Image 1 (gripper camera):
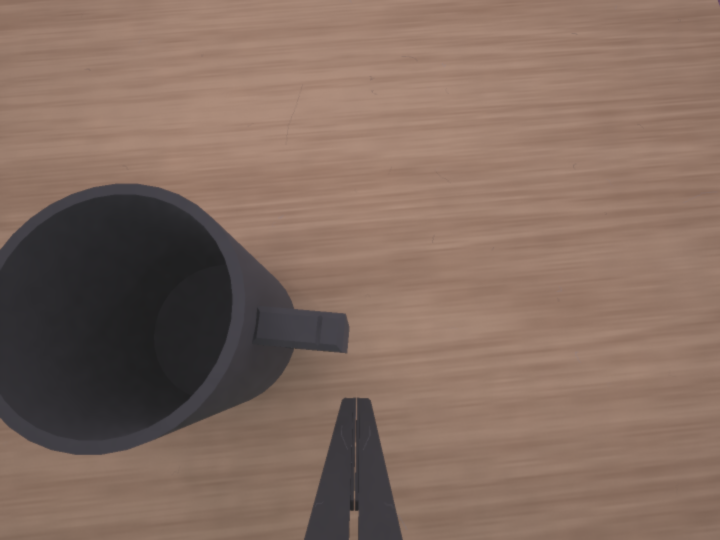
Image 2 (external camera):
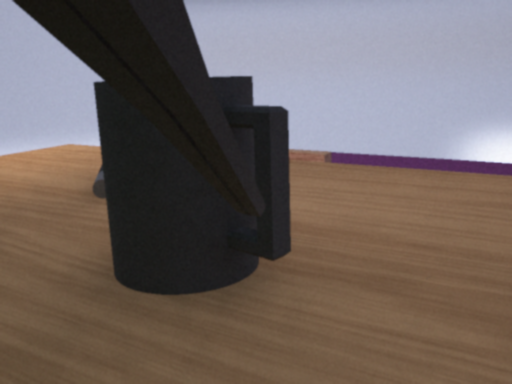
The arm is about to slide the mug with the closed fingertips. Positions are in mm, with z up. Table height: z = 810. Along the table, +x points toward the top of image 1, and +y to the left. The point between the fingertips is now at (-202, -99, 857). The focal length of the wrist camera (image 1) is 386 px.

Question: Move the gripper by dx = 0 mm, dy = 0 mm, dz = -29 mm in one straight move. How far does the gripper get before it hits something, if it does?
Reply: All the way

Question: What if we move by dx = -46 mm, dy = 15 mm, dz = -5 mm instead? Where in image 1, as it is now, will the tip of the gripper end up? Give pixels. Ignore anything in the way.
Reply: (315, 531)

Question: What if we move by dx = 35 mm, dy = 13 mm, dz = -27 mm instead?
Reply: (329, 317)
